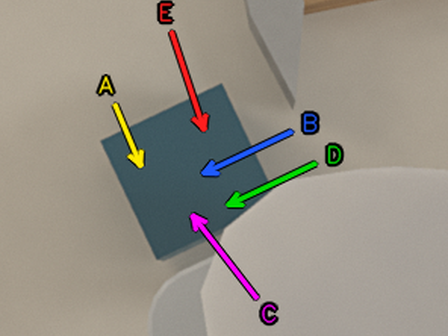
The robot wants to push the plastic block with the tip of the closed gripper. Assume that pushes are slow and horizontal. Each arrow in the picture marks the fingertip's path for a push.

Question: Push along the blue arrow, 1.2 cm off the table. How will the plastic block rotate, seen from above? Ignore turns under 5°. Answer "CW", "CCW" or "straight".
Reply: straight
